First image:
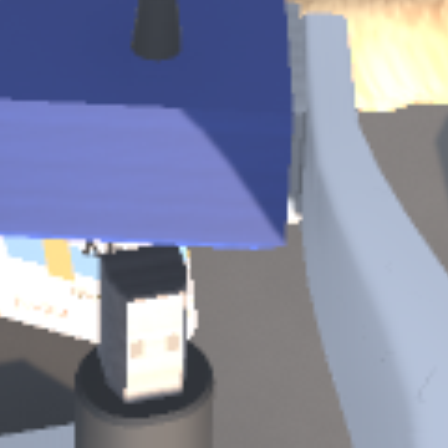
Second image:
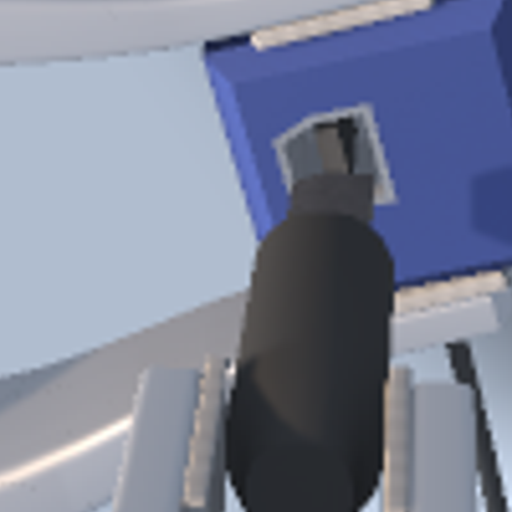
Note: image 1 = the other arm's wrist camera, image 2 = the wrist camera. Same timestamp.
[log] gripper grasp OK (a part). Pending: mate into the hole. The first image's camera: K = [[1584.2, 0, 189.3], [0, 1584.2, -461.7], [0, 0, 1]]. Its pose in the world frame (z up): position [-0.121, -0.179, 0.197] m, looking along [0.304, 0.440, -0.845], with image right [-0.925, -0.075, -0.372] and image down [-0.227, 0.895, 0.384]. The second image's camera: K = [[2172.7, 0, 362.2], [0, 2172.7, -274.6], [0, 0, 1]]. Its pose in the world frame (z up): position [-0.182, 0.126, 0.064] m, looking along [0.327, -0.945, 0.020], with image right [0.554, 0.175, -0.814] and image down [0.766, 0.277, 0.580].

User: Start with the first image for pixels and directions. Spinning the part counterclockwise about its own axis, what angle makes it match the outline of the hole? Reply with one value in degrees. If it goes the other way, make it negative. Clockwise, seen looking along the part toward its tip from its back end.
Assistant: 17
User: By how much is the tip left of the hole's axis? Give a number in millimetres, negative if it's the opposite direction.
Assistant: 0
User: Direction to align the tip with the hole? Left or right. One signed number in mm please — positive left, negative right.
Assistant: 0
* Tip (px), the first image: [147, 270]
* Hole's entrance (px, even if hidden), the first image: [150, 194]
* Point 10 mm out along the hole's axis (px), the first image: [146, 282]
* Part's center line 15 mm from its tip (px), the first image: [144, 398]
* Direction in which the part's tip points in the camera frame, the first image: [0.03, -0.97, -0.24]
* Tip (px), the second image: [332, 211]
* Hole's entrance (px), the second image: [332, 163]
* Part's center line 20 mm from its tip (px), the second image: [317, 333]
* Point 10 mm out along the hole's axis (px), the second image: [327, 217]
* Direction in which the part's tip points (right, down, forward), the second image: [0.04, -0.28, 0.96]
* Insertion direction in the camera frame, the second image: [0.03, -0.29, 0.96]
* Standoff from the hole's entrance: 9 mm
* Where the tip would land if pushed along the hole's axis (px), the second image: [336, 162]
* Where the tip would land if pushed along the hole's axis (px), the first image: [150, 191]
